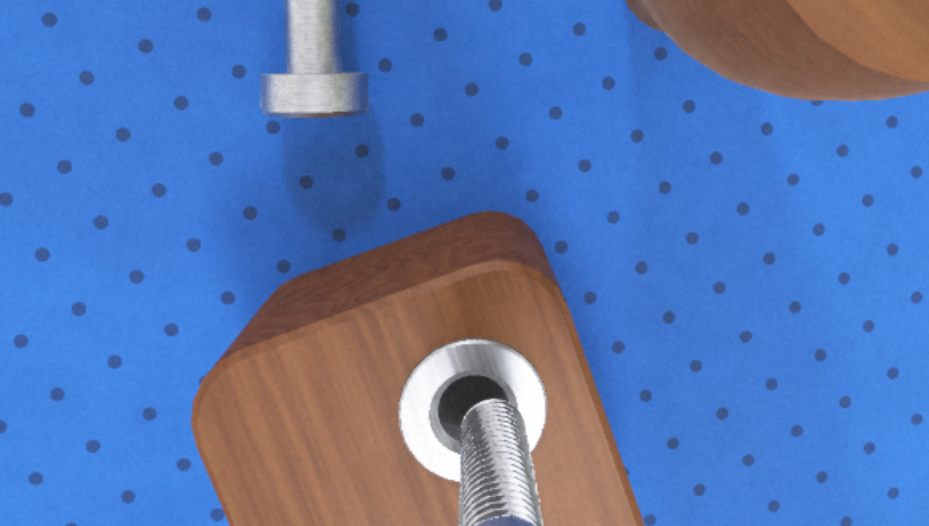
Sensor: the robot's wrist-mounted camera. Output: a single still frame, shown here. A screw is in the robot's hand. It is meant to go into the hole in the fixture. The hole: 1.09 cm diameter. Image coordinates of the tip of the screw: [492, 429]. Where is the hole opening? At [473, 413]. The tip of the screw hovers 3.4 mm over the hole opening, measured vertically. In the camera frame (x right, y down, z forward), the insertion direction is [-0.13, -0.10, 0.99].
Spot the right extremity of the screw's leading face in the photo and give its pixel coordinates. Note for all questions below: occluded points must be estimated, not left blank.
[525, 426]

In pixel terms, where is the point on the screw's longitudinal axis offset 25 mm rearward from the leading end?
[500, 518]

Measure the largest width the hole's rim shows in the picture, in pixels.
73 px

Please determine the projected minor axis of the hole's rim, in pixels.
68 px

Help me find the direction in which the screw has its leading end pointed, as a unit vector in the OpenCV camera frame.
[-0.13, -0.10, 0.99]

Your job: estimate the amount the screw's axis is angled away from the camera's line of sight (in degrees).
24.1°

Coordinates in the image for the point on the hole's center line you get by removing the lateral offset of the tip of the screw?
[474, 422]

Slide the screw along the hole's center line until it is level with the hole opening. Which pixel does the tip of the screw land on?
[492, 419]

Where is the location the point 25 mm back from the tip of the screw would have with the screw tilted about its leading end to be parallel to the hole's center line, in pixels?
[500, 518]

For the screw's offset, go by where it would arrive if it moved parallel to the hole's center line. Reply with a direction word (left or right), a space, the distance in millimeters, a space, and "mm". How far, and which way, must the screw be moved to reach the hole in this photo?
left 3 mm

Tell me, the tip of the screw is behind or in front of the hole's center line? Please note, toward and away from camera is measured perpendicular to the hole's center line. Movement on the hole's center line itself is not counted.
Behind

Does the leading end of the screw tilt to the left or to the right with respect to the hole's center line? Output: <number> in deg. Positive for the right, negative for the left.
0.0

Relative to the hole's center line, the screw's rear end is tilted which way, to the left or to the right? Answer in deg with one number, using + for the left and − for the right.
0.0

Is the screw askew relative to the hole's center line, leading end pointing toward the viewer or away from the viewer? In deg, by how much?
0.0°

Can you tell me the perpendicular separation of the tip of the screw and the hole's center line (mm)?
3 mm
